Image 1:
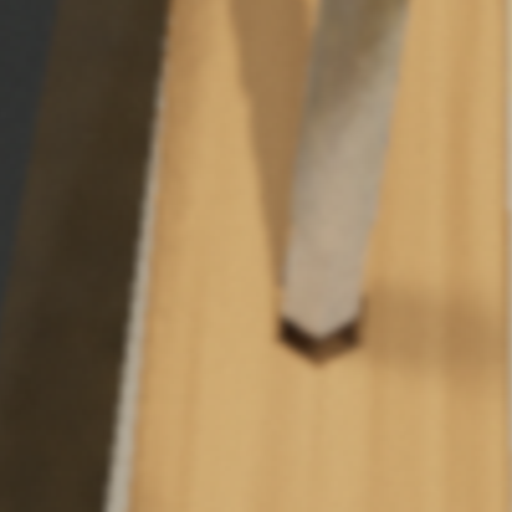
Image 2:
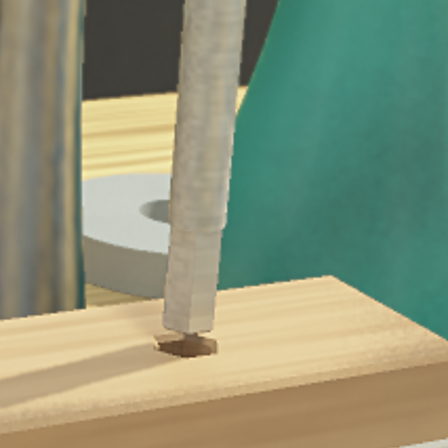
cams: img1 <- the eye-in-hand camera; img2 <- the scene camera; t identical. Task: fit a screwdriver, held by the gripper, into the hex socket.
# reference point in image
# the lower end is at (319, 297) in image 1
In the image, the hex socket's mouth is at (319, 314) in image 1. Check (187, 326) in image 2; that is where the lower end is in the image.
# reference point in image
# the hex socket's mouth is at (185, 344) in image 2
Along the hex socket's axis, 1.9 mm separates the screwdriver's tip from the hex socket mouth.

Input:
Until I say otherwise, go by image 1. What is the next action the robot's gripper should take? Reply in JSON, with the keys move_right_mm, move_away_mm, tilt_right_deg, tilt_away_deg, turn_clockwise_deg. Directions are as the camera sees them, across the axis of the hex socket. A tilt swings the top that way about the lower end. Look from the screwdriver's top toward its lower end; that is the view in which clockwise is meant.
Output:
{"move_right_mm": 0.2, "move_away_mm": 0.0, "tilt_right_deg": 0, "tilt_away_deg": 0, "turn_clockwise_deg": 0}
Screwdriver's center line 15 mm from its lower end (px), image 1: (339, 163)
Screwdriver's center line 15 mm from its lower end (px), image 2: (201, 169)
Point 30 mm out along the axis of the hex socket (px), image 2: (212, 22)
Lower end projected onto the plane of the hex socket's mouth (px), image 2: (186, 345)
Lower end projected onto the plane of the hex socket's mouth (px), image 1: (317, 313)
